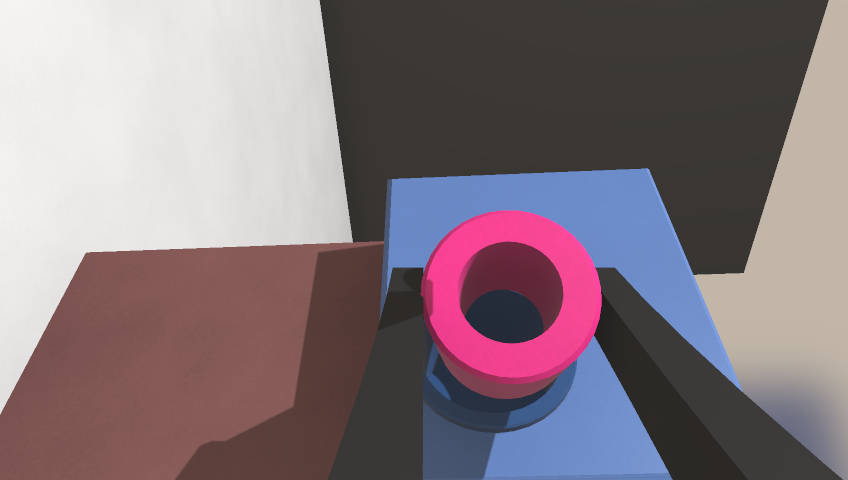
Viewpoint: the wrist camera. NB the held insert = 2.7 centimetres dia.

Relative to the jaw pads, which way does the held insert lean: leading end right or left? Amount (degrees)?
5.7° right

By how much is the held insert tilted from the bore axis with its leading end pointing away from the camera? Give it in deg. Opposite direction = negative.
+21.3

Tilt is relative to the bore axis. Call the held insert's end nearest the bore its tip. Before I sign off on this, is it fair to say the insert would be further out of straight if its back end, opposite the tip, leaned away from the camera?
No

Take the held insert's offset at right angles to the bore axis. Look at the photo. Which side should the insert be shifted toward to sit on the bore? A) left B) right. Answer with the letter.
A

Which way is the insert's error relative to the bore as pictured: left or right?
Right

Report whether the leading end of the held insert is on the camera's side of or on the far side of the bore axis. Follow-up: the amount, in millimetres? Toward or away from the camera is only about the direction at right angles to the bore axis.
1.1 mm to the far side

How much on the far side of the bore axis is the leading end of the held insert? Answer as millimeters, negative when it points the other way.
+1.1

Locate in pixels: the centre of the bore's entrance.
[489, 344]

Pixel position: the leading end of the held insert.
[503, 328]

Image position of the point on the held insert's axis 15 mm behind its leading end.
[506, 310]

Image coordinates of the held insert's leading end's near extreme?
[496, 398]

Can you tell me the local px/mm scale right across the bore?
5.0

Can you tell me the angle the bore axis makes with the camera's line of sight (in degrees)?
31.0

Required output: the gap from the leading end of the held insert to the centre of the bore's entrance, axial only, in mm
5.1

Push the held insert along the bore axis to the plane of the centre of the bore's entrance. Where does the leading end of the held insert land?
[501, 341]
